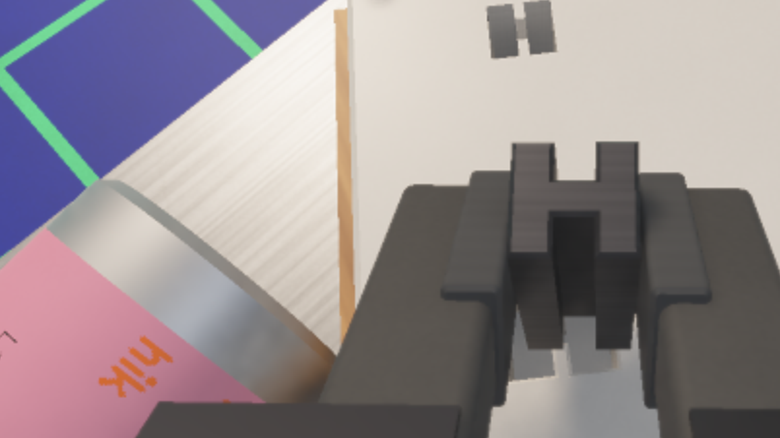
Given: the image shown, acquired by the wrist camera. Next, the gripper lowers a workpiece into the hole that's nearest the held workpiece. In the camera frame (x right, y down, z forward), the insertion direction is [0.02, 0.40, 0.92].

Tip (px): [580, 302]
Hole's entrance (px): [557, 321]
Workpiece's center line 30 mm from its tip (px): [574, 197]
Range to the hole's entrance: 12.2 cm
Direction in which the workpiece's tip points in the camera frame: [0.02, 0.40, 0.92]
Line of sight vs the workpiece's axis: 20 deg
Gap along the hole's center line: 7 mm
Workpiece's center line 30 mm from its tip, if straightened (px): [574, 197]
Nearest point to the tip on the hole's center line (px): [555, 305]
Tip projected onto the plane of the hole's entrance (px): [581, 319]
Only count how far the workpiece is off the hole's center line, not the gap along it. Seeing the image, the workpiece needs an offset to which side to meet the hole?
The left
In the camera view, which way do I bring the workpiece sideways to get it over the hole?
To the left
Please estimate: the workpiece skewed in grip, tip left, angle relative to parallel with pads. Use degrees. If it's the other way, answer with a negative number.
-2
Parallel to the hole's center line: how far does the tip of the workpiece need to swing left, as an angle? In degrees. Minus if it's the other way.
0
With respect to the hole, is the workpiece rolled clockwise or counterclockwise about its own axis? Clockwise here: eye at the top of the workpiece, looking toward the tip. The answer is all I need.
Clockwise
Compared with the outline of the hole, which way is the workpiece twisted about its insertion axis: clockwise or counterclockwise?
It's twisted clockwise.
